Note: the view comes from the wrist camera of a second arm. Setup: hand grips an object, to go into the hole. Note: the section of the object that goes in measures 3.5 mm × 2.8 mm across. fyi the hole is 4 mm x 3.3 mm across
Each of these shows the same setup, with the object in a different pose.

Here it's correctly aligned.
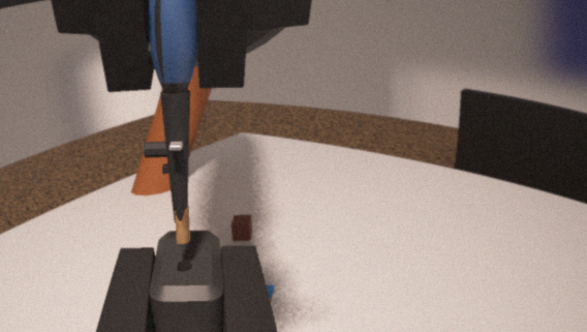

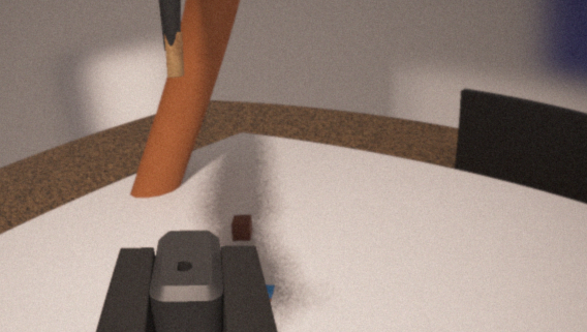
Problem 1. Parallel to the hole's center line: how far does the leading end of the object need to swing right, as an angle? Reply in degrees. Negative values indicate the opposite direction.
-1
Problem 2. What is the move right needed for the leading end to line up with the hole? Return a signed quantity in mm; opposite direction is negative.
0.1
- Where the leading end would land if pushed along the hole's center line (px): (183, 274)
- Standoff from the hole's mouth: 40.4 mm

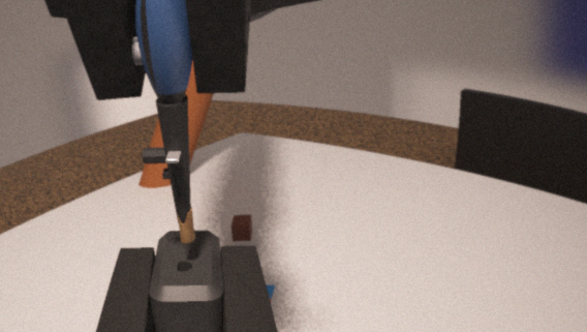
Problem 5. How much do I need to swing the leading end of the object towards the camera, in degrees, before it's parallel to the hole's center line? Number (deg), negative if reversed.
10
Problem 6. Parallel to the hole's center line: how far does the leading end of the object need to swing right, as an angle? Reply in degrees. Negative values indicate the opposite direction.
-3
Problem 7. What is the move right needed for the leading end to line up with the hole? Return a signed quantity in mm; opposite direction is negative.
-1.0
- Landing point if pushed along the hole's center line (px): (187, 264)
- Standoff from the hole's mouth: 6.6 mm

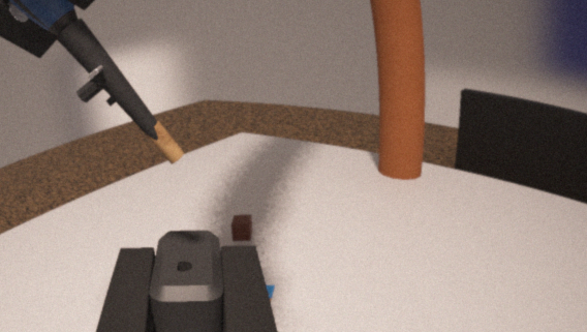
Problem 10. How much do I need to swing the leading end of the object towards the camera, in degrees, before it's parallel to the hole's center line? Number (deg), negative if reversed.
1
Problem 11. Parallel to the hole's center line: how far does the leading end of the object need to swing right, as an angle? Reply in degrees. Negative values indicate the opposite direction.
-35
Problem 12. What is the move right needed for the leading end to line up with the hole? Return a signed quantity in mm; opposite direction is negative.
0.3
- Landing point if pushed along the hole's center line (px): (182, 272)
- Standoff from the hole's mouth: 25.0 mm

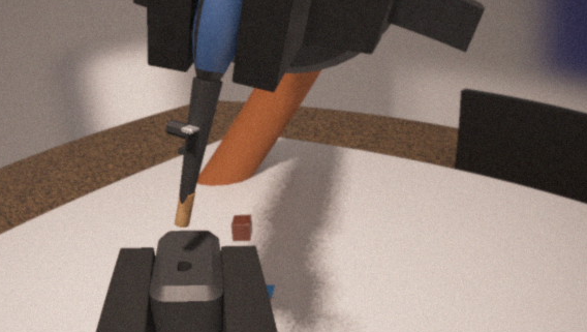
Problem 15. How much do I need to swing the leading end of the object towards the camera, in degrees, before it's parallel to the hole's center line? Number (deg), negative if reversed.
1
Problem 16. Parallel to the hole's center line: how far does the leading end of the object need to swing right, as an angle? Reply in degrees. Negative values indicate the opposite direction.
11
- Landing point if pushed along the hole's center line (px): (183, 258)
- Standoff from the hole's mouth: 8.8 mm
